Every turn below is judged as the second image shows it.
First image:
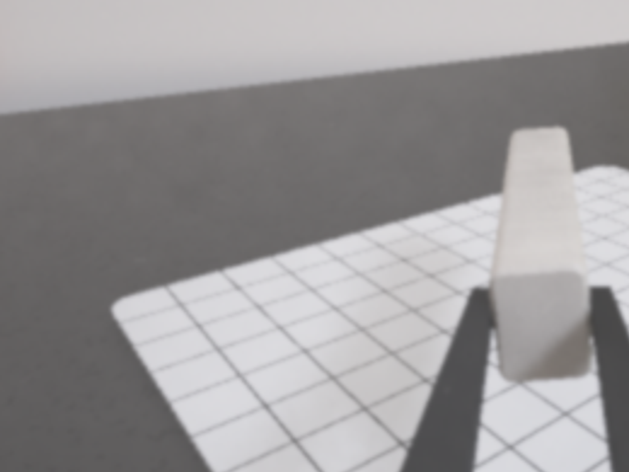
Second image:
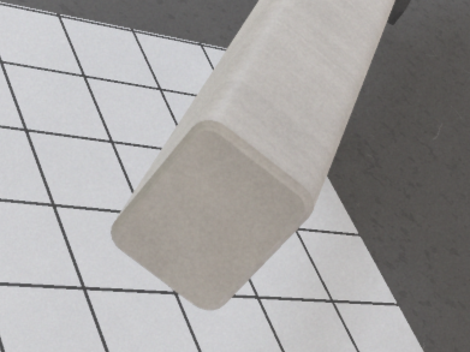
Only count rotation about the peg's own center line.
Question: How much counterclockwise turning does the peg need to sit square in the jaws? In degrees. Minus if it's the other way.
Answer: 4
